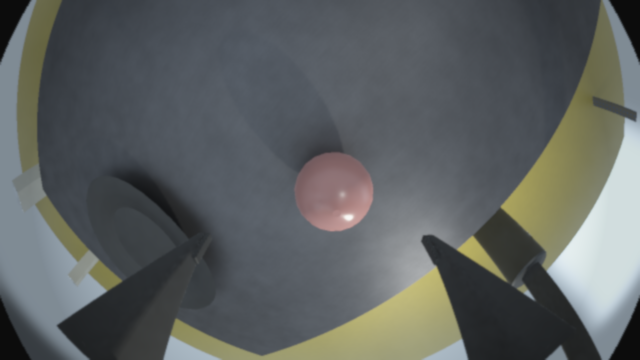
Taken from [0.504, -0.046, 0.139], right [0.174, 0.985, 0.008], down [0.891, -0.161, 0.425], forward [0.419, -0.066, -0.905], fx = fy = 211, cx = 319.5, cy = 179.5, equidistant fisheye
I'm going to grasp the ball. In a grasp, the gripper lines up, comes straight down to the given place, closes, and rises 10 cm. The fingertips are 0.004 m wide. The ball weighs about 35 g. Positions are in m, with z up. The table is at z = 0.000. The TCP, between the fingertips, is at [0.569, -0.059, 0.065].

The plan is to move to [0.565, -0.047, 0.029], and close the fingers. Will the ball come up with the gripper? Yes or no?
Yes

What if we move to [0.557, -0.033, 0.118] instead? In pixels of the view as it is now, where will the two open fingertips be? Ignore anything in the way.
[201, 318] and [531, 282]

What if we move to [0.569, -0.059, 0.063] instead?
[213, 232] and [419, 234]

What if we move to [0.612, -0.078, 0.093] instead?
[204, 323] and [393, 331]

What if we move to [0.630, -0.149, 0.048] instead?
[171, 280] and [283, 299]
